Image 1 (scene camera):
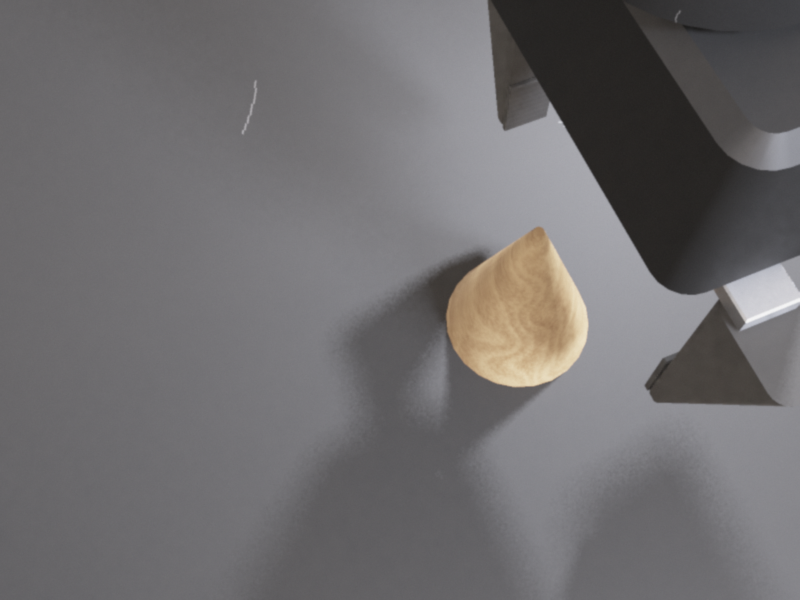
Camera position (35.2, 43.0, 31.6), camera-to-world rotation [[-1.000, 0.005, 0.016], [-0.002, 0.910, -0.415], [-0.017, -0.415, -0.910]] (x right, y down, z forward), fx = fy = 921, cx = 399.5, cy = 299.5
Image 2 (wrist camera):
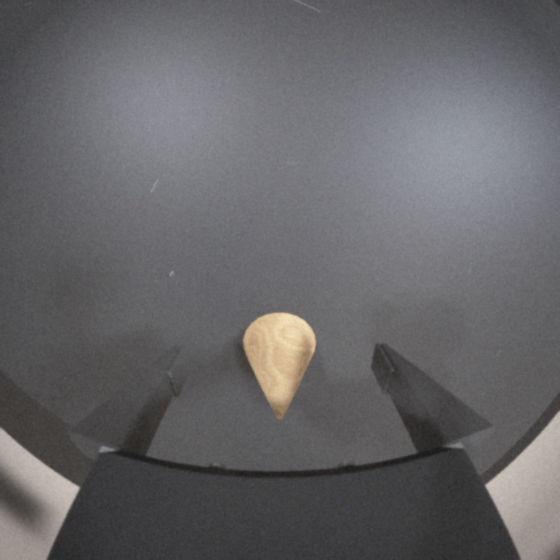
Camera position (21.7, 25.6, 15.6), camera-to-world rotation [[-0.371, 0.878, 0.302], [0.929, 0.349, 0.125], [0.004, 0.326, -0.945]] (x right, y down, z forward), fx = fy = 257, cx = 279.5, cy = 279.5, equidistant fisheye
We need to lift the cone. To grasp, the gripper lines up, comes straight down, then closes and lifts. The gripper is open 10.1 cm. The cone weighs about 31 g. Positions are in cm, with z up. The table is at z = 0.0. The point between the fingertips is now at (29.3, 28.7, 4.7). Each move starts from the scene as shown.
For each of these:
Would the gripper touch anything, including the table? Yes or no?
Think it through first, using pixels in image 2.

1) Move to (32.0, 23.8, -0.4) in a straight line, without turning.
Path of the gripper's tip: (280, 359) to (204, 324)
Height above the table: 4.7 cm to -0.4 cm
After 4.6 cm, a finger hits the cone at (306, 346).
Answer: Yes

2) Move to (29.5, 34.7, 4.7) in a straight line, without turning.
Path of the gripper's tip: (280, 359) to (372, 386)
Height above the table: 4.7 cm to 4.7 cm
After 4.6 cm, a finger hits the cone at (264, 390).
Answer: Yes

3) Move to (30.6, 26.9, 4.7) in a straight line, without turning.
Path of the gripper's tip: (280, 359) to (241, 366)
Height above the table: 4.7 cm to 4.7 cm
Nothing is in the way.
Answer: No
